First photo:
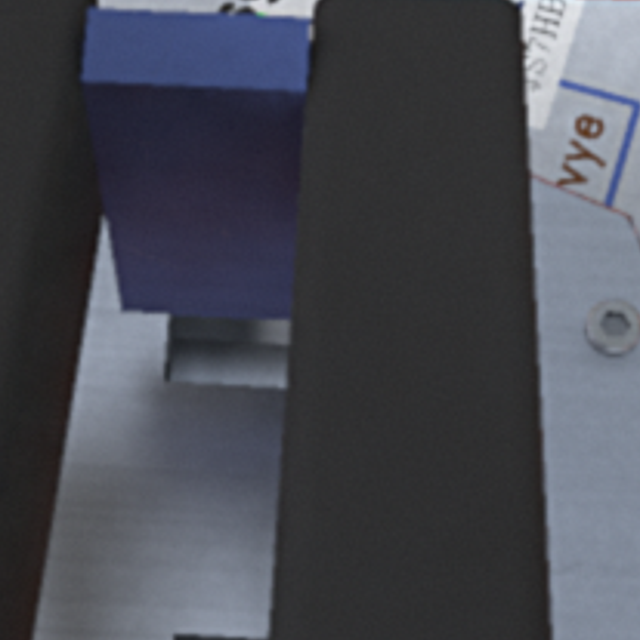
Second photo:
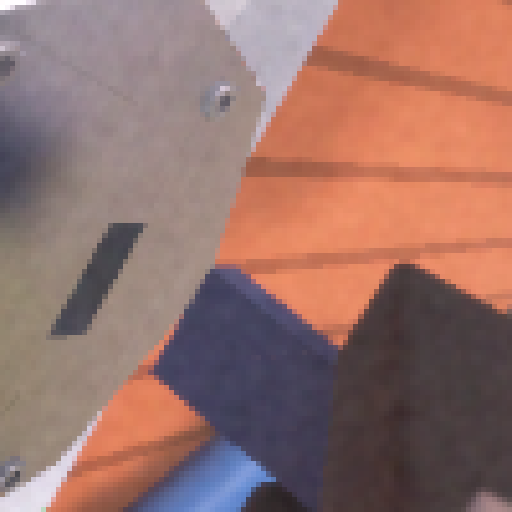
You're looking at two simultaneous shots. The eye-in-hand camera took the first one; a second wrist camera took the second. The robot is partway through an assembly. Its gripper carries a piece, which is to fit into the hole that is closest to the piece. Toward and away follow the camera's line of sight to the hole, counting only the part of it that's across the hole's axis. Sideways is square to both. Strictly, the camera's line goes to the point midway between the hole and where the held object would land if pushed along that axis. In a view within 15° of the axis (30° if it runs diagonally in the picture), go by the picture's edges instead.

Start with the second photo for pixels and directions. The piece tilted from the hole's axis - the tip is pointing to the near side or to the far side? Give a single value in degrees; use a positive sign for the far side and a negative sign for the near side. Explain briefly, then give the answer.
Tip at (192, 318)
10 mm back along its center line: (260, 374)
If it were straight, that would be at (260, 374)
The difference has a component of 0.0 px to the far side
At about 3.32 px/mm, that's 0.0 / 3.32 = 0.0 mm
Its back end leans asin(0.0 / 10) = 0° that way
So: 0
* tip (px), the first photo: (213, 285)
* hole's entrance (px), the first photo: (261, 346)
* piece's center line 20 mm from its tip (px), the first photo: (205, 179)
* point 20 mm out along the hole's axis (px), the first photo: (258, 252)
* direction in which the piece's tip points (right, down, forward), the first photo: [0.06, 0.39, 0.92]
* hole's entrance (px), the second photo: (97, 280)
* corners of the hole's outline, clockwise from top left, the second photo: (110, 223), (147, 223), (85, 333), (46, 338)
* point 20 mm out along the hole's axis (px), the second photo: (227, 388)
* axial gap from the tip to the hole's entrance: 12.3 mm
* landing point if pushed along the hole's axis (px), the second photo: (113, 254)
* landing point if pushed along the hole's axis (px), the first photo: (217, 341)
